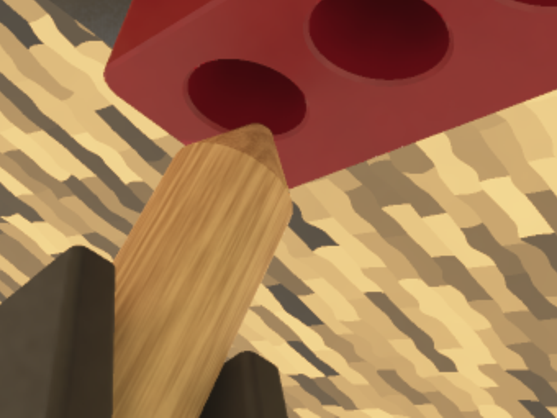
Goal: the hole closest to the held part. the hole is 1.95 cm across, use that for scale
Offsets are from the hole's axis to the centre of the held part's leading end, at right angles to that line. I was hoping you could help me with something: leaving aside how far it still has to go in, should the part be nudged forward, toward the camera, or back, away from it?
back

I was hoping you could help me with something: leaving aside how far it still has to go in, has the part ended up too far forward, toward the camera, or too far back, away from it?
forward

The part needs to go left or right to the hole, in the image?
Left

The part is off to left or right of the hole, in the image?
Right

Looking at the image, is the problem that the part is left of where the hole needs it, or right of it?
It's right of it.

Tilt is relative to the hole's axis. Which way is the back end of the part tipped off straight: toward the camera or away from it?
The back end is tipped toward the camera.

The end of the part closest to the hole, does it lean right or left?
It leans right.

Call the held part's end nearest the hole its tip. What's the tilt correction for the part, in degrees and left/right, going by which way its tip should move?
10° left

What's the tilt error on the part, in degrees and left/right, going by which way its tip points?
10° right
